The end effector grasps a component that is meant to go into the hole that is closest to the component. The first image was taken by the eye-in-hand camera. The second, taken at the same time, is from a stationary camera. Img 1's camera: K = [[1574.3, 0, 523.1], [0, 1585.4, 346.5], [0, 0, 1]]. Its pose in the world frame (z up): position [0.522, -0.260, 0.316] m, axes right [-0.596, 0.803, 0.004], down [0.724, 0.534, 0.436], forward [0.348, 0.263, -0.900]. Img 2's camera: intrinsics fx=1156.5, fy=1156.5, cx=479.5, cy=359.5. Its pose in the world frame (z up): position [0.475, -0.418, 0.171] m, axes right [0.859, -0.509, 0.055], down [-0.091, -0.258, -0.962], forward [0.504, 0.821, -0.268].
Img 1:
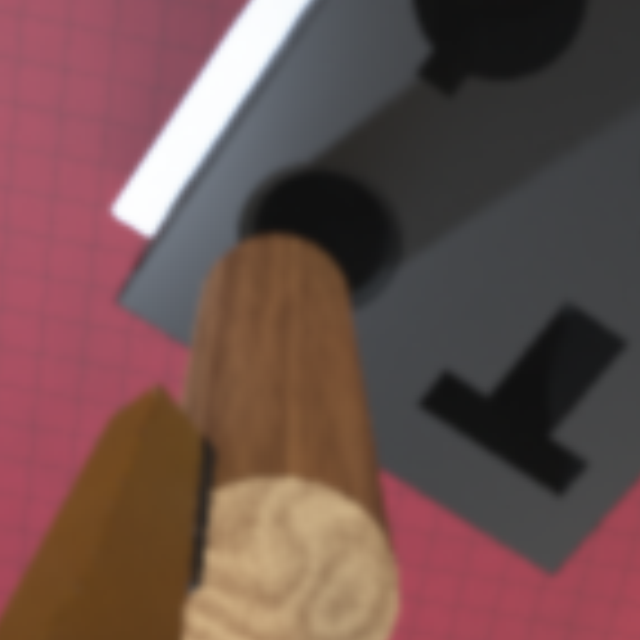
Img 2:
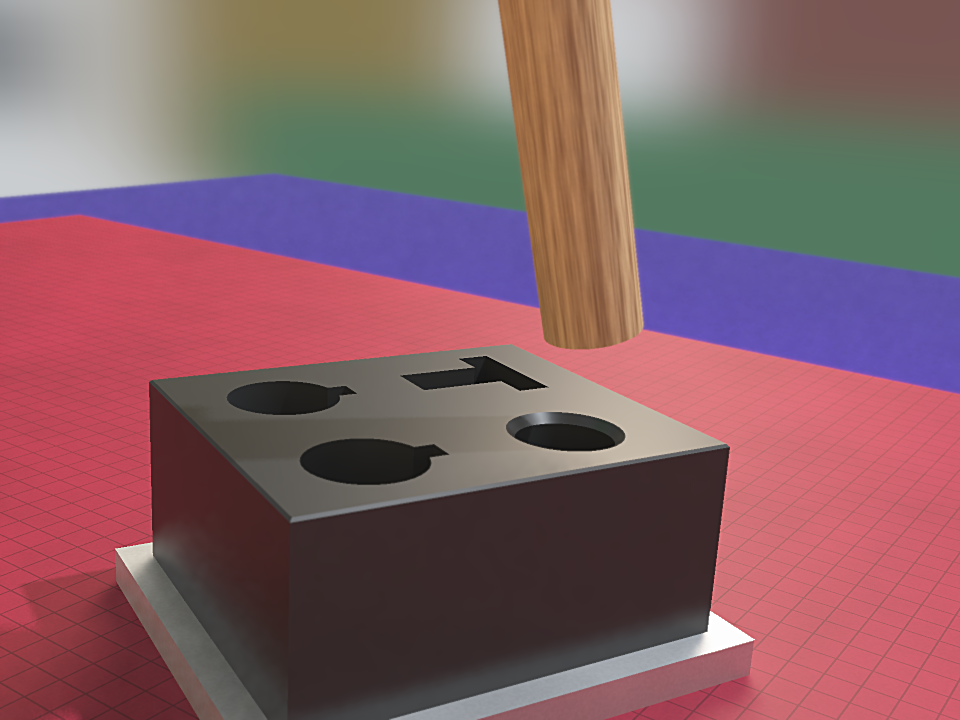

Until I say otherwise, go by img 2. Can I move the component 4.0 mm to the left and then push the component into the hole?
No. Tilt the component's rear end 11° to the right and 7° further from the camera, pivoting on its tip. Then make that move, and push it straight in.
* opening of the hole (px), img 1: (320, 240)
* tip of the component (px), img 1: (275, 308)
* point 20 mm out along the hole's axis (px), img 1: (304, 294)
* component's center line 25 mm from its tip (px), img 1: (274, 357)
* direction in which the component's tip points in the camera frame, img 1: [-0.15, -0.27, 0.95]
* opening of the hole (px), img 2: (565, 430)
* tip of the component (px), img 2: (593, 330)
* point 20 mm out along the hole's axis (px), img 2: (572, 339)
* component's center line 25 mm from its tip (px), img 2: (579, 213)
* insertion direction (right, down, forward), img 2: [-0.06, 0.96, 0.27]
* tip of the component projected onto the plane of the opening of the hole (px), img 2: (584, 432)
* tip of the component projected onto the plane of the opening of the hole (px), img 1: (295, 247)
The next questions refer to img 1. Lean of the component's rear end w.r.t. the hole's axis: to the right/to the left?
right
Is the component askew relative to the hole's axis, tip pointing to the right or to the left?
left
